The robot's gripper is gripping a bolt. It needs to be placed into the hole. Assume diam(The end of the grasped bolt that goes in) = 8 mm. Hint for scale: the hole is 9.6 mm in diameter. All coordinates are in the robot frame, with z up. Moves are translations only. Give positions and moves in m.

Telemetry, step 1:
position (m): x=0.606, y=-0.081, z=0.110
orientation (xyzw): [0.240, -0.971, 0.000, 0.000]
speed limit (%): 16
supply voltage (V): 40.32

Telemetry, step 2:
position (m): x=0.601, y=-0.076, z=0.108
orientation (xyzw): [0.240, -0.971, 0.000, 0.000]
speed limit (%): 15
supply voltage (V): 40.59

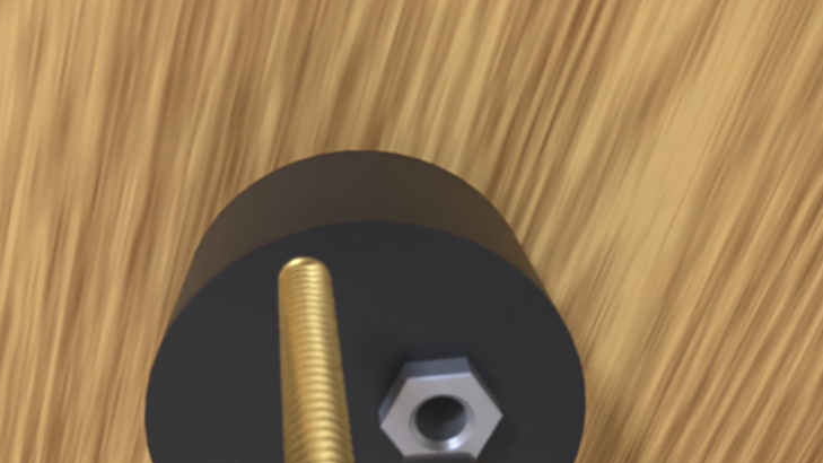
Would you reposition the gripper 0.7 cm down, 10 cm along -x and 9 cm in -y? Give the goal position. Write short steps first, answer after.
Now at x=0.601, y=-0.076, z=0.108
Move by x=-0.100, y=-0.090, z=-0.007
x: 0.601 - 0.100 = 0.501
y: -0.076 - 0.090 = -0.166
z: 0.108 - 0.007 = 0.101
Final answer: x=0.501, y=-0.166, z=0.101
